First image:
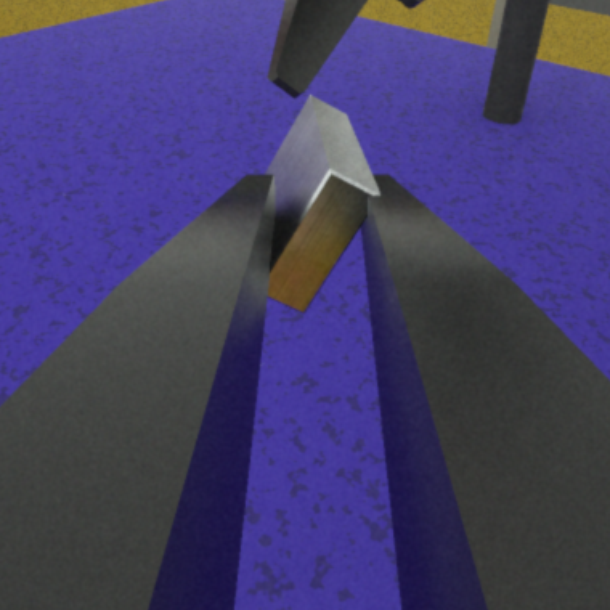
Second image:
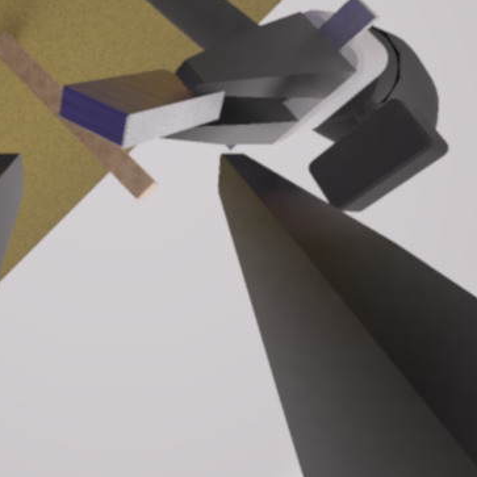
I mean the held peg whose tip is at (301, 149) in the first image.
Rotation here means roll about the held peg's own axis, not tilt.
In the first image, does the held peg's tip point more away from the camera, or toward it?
away
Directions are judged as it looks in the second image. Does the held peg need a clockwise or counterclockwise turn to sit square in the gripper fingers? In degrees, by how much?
clockwise, 30°
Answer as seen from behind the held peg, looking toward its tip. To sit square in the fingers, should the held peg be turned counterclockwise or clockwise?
counterclockwise
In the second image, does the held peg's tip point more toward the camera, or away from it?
toward
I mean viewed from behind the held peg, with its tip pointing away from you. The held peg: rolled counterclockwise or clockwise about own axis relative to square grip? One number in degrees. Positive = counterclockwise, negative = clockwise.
-30
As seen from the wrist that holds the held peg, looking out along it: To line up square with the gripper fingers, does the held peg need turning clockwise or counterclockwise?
counterclockwise
